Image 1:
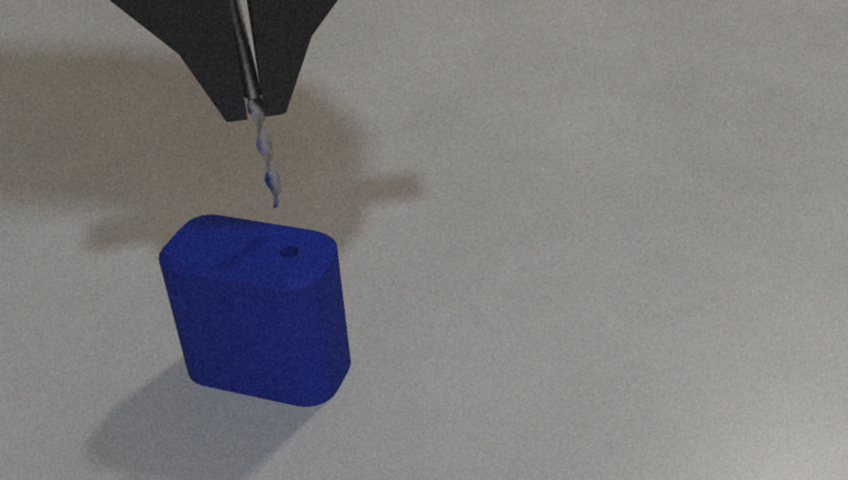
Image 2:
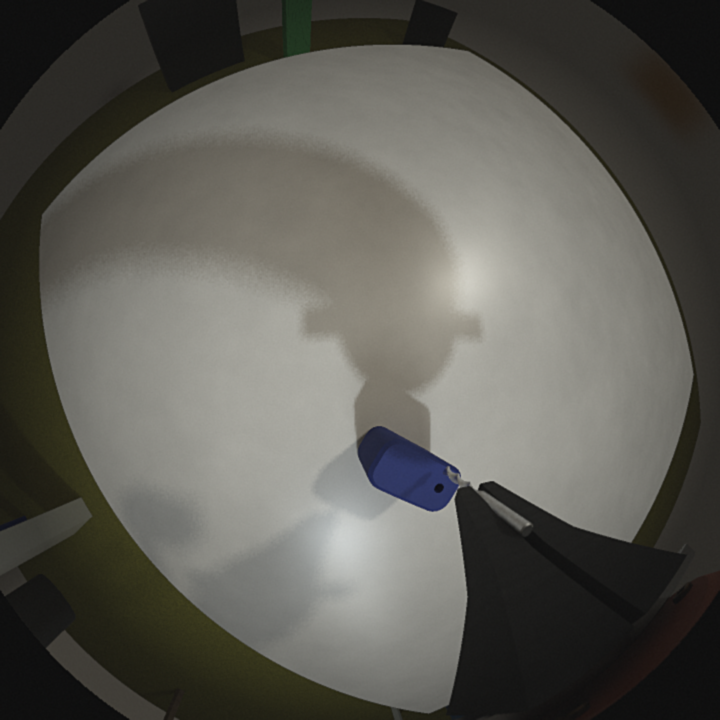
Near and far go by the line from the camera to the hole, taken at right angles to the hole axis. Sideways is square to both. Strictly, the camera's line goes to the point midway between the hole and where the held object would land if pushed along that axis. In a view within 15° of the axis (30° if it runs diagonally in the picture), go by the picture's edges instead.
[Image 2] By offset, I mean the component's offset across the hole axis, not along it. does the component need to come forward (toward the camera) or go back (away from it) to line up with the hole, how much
back, 7 mm
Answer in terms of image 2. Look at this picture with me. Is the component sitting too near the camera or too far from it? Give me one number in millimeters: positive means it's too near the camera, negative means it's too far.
+7 mm
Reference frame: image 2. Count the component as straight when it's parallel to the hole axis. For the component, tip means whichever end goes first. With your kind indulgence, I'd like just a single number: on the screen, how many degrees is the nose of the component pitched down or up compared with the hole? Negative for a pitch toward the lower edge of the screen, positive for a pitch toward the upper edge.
+2°
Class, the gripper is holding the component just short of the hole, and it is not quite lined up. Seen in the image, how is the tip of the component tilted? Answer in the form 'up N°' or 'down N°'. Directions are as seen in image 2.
up 2°
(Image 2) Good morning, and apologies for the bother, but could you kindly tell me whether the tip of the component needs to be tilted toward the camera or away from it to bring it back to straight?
Toward
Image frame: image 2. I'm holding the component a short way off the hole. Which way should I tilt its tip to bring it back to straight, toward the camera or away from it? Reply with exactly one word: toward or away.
toward
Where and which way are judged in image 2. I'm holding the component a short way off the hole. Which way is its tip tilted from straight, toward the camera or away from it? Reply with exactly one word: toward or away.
away
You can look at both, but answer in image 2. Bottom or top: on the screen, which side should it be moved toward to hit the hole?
bottom
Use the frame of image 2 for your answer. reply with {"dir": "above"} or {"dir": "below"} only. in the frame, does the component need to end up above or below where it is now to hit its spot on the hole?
{"dir": "below"}
